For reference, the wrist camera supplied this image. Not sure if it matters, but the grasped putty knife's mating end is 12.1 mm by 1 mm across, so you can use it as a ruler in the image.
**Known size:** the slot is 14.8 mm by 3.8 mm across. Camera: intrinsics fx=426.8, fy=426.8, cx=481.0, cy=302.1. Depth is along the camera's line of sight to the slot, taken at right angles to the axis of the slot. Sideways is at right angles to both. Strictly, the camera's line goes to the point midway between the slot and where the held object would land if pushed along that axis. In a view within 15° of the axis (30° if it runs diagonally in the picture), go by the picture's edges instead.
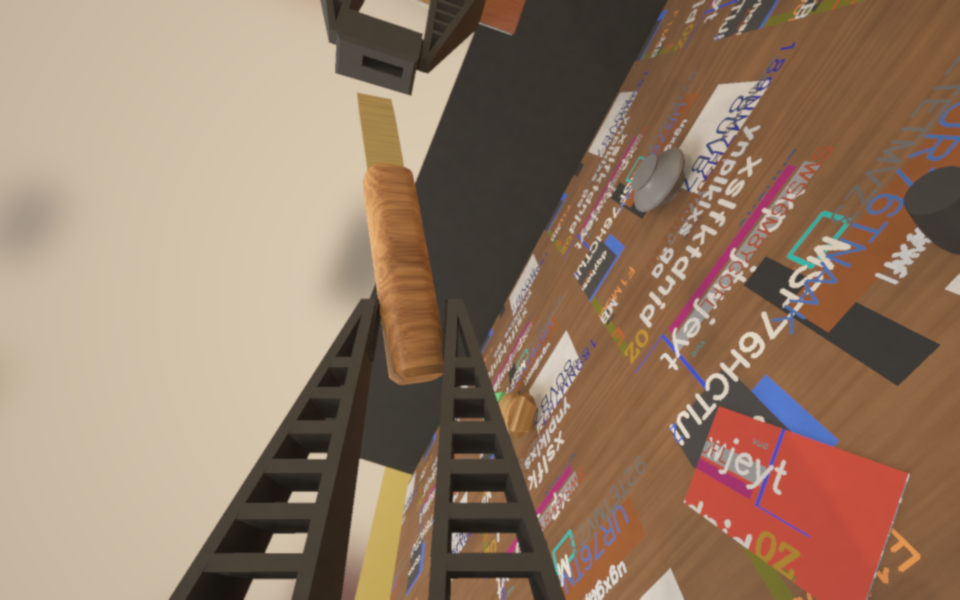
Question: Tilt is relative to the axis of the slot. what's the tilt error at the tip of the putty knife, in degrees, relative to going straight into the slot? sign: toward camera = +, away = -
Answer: +11°
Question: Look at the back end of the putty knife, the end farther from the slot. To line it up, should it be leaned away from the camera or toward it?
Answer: Toward it
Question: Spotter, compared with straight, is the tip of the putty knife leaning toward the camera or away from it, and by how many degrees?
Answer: Toward the camera, 11°
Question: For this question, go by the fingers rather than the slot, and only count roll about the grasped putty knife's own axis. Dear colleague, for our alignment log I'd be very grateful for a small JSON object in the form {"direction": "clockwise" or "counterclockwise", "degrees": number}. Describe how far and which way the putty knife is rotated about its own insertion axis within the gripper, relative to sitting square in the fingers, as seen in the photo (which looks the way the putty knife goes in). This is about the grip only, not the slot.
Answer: {"direction": "clockwise", "degrees": 25}
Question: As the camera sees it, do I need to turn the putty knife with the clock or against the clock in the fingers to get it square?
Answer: against
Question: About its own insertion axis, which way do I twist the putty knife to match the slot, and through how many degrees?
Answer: Counterclockwise, through 7 degrees.
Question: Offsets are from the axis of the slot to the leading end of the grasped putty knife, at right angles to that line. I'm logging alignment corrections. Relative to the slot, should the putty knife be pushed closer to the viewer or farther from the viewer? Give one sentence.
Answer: It should be pushed farther from the viewer.
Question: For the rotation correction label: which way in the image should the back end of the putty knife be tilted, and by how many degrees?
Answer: Left, 18°
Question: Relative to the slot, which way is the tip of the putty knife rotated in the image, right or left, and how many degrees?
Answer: Left, 18 degrees
